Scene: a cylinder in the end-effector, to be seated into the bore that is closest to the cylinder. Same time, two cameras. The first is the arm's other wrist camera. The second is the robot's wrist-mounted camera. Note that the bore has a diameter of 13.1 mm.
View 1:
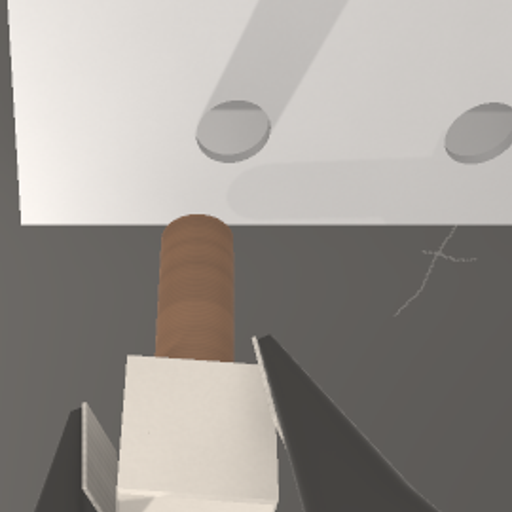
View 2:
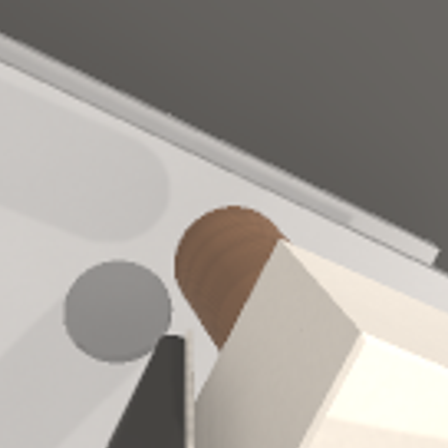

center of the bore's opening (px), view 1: x=233, y=132
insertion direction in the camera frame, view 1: [-0.04, -0.78, 0.62]
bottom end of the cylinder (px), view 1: x=197, y=240
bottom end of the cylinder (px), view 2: x=230, y=261
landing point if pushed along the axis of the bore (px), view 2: x=216, y=229
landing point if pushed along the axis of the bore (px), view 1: x=191, y=197
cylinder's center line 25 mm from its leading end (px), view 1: x=194, y=349
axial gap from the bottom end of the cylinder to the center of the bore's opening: 12.0 mm
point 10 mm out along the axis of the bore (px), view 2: x=123, y=343
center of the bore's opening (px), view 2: x=118, y=312
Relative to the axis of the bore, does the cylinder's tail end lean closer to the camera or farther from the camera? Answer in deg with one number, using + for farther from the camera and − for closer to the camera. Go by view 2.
+2
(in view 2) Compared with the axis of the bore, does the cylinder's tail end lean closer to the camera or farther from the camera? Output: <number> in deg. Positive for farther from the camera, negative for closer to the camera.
+2
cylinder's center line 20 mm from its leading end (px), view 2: x=278, y=325
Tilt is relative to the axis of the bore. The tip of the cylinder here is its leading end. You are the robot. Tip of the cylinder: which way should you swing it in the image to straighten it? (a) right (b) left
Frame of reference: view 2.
a
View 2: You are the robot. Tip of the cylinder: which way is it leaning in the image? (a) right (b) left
b
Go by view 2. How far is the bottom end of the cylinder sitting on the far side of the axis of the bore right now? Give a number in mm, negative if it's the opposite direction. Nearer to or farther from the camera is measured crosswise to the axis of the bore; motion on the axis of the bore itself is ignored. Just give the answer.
-6.6
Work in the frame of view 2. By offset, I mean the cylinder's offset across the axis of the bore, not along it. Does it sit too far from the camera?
No.
